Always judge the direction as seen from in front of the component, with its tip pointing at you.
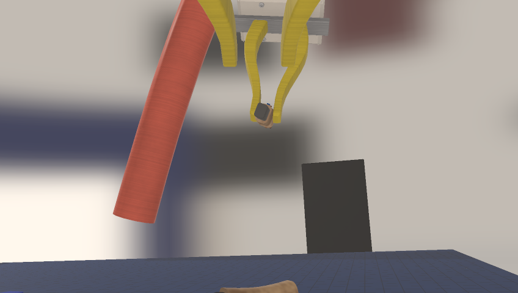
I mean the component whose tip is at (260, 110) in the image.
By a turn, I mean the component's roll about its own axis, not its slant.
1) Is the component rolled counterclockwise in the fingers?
No
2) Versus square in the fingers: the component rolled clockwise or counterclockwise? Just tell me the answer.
Clockwise
